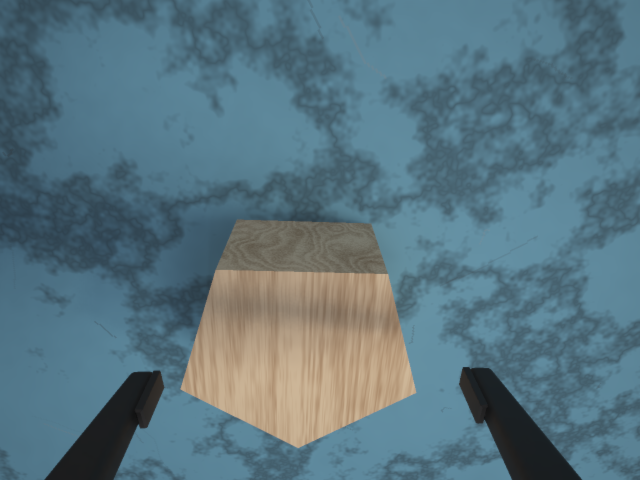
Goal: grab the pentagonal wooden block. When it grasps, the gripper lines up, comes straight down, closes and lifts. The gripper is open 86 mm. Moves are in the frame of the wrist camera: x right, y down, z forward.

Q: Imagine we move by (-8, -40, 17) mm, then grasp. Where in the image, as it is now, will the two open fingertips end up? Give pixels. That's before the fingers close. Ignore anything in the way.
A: (159, 238) and (418, 237)

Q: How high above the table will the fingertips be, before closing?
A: 24 mm

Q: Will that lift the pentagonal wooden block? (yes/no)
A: no

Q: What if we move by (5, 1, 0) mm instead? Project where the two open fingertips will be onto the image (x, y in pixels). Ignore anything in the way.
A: (181, 381) and (478, 377)

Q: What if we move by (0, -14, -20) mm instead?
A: (129, 348) and (489, 345)

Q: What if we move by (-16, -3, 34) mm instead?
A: (155, 339) and (385, 337)
